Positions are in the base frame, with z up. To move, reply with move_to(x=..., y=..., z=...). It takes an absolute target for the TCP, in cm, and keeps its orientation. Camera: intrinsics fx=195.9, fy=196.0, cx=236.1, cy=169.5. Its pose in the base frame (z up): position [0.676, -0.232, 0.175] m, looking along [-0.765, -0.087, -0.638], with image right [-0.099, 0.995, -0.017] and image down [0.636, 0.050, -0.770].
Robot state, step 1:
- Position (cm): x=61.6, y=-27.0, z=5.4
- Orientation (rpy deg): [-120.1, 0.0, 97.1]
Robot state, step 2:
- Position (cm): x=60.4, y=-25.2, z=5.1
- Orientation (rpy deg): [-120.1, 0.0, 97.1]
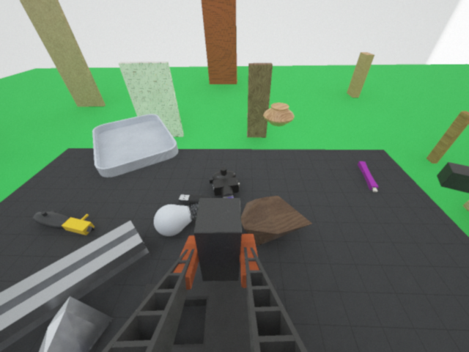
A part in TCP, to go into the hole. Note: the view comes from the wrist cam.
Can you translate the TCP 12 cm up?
move_to(x=60.4, y=-25.2, z=17.1)
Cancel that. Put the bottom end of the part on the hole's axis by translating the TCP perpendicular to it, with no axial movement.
move_to(x=63.5, y=-27.3, z=5.1)
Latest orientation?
[-120.1, 0.0, 97.1]
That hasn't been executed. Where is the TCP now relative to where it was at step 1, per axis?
x=-1.2, y=1.8, z=-0.3
